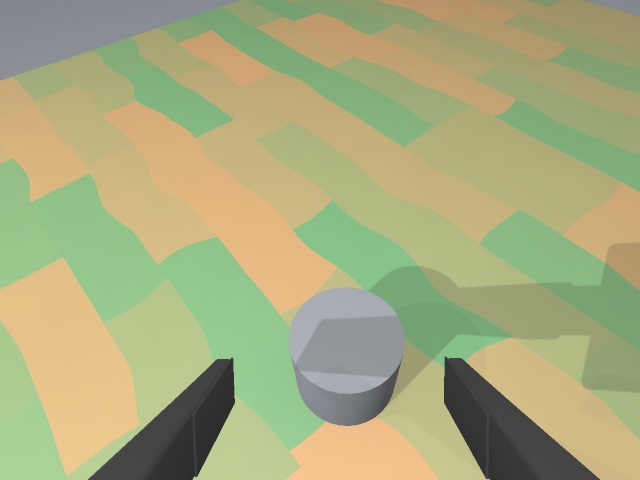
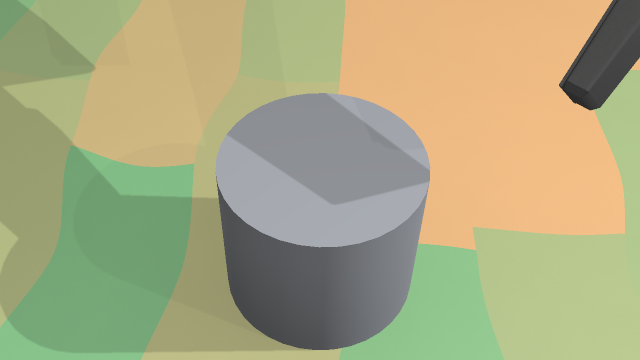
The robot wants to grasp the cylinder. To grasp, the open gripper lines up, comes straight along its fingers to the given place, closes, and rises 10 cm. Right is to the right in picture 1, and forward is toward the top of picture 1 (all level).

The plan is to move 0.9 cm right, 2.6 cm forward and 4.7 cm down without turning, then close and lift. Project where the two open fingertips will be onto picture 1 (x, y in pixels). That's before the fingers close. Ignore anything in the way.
(278, 365) and (434, 365)

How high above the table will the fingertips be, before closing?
2.6 cm

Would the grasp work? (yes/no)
yes

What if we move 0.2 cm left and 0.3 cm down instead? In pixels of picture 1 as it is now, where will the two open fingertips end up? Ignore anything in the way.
(229, 384) and (435, 383)

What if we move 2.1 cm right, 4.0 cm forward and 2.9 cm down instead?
(300, 320) and (460, 319)
